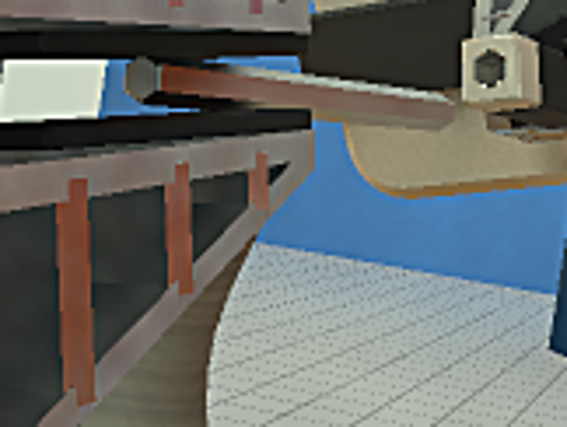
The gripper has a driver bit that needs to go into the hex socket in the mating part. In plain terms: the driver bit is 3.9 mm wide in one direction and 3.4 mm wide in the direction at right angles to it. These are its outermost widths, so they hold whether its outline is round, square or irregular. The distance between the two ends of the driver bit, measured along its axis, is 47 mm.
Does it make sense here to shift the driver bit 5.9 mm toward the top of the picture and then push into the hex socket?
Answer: No. Swing the driver bit's back end 4° toward the top of the picture, pivoting on its leading end. Roll it 6° counterclockwise, as seen from its back end. Then make that move, and slide it straight in.
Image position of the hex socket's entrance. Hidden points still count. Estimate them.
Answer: [489, 69]
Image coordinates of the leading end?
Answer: [439, 112]
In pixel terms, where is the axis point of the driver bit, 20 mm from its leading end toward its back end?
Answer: [337, 100]
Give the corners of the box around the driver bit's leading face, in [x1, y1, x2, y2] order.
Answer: [425, 94, 454, 130]
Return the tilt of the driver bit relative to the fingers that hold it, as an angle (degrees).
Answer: 7
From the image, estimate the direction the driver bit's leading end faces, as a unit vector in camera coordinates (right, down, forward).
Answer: [0.44, 0.05, 0.90]
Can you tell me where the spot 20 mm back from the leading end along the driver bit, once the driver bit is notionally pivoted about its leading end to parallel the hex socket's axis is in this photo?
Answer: [338, 85]
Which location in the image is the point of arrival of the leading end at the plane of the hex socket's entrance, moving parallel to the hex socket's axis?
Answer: [469, 120]
